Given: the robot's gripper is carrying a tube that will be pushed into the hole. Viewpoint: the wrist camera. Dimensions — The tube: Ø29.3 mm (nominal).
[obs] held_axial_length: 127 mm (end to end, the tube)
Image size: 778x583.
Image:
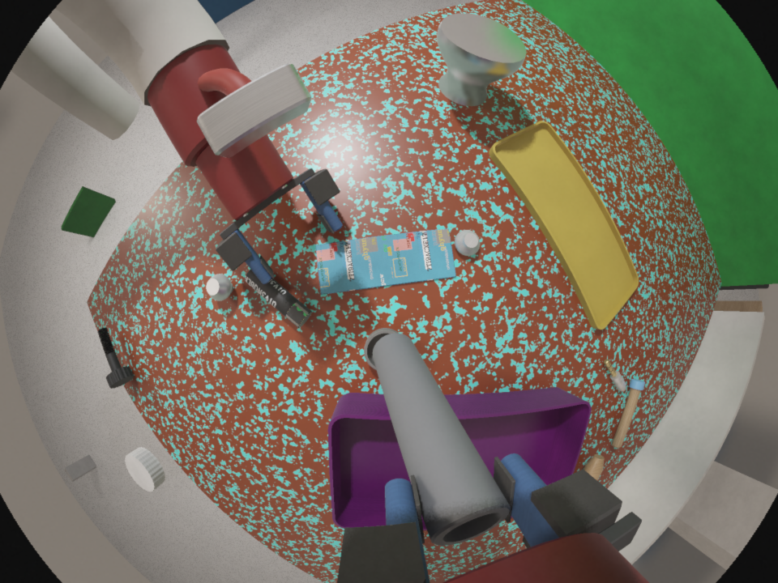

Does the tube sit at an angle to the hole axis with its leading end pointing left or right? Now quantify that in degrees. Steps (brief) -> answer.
Leading end at (393, 352)
50 mm back along its center line: (413, 398)
If it were straight, that would be at (398, 371)
The difference has a component of 15.9 px right
At about 1.94 px/mm, that's 15.9 / 1.94 = 8.2 mm
Its rear end leans asin(8.2 / 50) = 9° that way, so its leading end points left
Answer: 9° left
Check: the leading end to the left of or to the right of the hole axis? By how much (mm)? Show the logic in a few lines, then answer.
Leading end at (393, 352), hole at (385, 351)
Gap along the axis ≈ 34.3 mm
Pushed straight in, it lands at (391, 343)
Its miss has a component of 6.0 px right
Scale that way ≈ 1.24 px/mm
Offset = 6.0 / 1.24 = 4.8 mm
Answer: 4.8 mm right
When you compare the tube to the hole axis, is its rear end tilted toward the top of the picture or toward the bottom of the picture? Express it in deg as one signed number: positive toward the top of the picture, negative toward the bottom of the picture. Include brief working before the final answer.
Leading end at (393, 352)
50 mm back along its center line: (413, 398)
If it were straight, that would be at (398, 371)
The difference has a component of 29.1 px toward the bottom of the picture
At about 1.81 px/mm, that's 29.1 / 1.81 = 16.1 mm
Its rear end leans asin(16.1 / 50) = 19° that way, so its leading end points toward the top of the picture
Answer: -19
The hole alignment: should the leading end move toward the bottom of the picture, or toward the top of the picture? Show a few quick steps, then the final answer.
Leading end at (393, 352), hole at (385, 351)
Gap along the axis ≈ 34.3 mm
Pushed straight in, it lands at (391, 343)
Its miss has a component of 7.7 px toward the top of the picture
Scale that way ≈ 1.21 px/mm
Offset = 7.7 / 1.21 = 6.4 mm
Answer: down
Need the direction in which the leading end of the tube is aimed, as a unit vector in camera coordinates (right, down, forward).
[-0.20, -0.30, 0.93]
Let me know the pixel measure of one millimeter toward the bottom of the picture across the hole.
1.2
